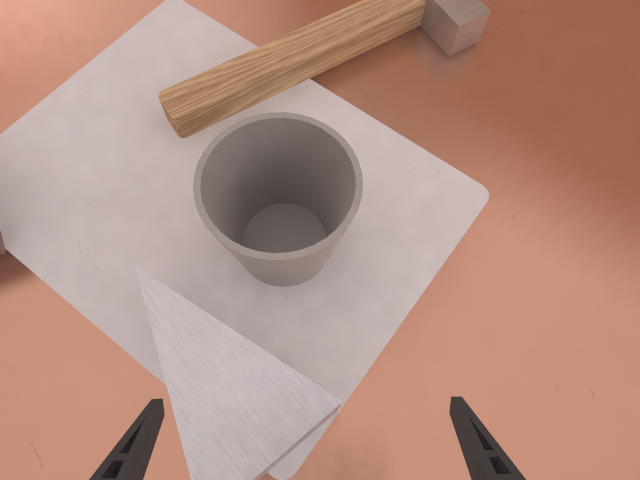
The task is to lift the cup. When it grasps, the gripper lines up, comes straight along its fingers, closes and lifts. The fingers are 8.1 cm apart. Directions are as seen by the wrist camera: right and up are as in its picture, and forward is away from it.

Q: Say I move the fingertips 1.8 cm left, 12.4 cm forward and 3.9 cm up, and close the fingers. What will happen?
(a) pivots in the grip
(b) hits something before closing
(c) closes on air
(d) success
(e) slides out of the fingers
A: e
